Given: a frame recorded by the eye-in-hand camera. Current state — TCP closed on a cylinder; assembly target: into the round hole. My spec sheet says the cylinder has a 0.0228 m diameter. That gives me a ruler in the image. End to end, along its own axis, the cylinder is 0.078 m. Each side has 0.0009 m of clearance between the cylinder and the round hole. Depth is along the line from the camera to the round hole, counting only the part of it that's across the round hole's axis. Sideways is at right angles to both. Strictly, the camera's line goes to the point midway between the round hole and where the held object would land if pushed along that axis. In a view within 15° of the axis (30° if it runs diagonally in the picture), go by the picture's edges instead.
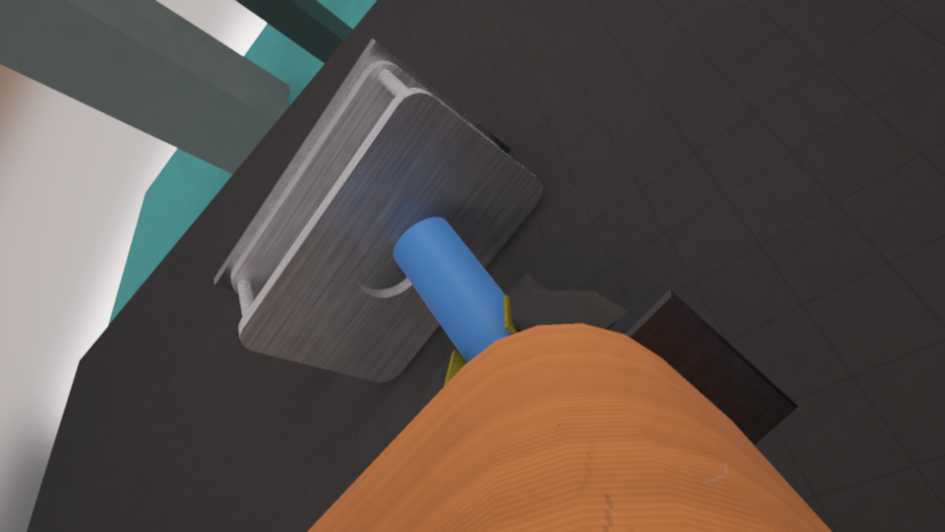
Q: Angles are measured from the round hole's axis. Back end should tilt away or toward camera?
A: toward
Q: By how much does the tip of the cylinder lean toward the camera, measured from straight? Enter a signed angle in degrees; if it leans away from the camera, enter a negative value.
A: 21°
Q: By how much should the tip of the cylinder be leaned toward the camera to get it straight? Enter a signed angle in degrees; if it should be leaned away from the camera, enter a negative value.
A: -21°
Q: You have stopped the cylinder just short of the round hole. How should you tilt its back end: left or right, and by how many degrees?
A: Left, 3°
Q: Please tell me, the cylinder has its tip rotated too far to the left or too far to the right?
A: Too far to the left.
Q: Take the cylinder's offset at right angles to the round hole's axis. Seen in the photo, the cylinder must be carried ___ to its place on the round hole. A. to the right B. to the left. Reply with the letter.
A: B
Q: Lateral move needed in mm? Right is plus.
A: -16 mm
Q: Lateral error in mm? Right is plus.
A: 16 mm
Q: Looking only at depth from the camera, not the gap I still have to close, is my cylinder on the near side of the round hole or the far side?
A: It's on the near side.
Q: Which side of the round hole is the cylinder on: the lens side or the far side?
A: the lens side
